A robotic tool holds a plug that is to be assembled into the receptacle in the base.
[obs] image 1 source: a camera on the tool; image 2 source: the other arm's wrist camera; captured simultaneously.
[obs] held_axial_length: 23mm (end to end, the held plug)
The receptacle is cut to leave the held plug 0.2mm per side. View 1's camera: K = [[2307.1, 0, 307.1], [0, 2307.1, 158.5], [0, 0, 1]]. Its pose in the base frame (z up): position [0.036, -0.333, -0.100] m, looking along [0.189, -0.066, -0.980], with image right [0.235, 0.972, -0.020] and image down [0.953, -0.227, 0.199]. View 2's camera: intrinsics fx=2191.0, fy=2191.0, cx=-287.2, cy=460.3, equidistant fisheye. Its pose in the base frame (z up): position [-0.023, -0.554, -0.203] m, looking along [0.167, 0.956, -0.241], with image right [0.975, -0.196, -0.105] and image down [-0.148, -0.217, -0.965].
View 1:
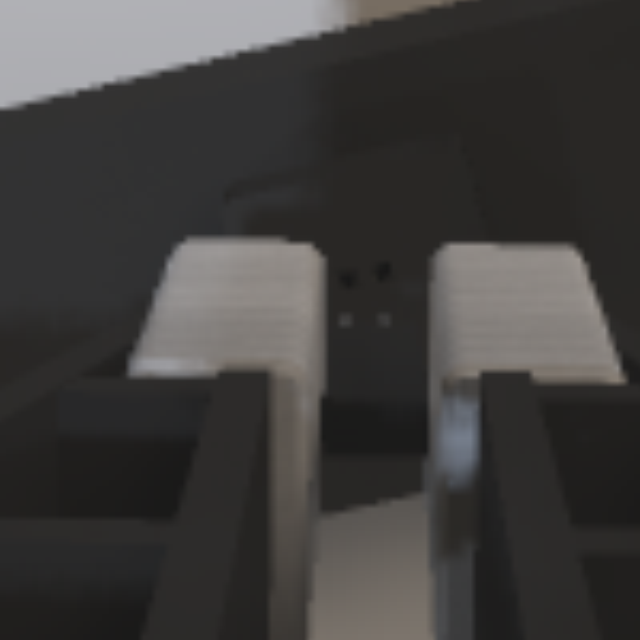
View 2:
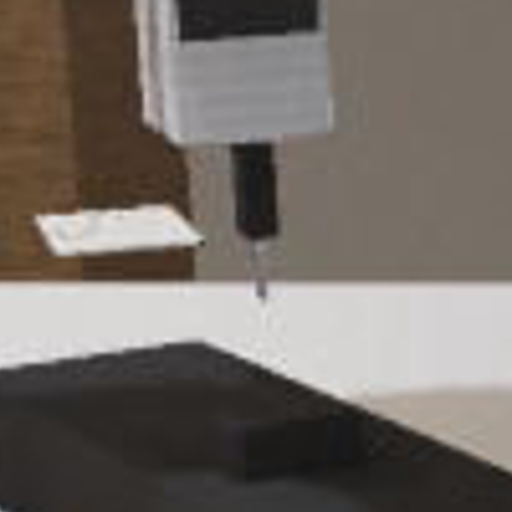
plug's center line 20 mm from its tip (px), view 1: (374, 414)
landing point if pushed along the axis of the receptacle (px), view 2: (267, 403)
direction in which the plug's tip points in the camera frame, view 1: [0.00, -0.20, 0.98]
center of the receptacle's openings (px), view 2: (266, 403)
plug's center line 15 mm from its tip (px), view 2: (253, 160)

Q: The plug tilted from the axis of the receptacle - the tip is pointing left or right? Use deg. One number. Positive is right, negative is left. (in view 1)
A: -1

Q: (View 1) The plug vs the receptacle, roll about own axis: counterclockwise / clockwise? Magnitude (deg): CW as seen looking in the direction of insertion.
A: Unclear from this view: somewhere between 42° clockwise and 8° clockwise. A closer look or another angle would help.
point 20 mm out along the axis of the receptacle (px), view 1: (367, 356)
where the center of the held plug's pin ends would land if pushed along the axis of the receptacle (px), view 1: (364, 277)

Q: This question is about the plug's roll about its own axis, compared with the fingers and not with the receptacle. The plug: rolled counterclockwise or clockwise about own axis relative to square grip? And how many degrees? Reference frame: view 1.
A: Can't tell exactly from this view: probably between 16° clockwise and 18° counterclockwise. A closer look or another angle would help.
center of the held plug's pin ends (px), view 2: (261, 298)
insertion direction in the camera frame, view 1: [0.02, -0.20, 0.98]
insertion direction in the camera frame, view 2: [0.10, 0.96, 0.24]
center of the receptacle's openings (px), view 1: (365, 276)
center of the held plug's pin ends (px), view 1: (365, 321)
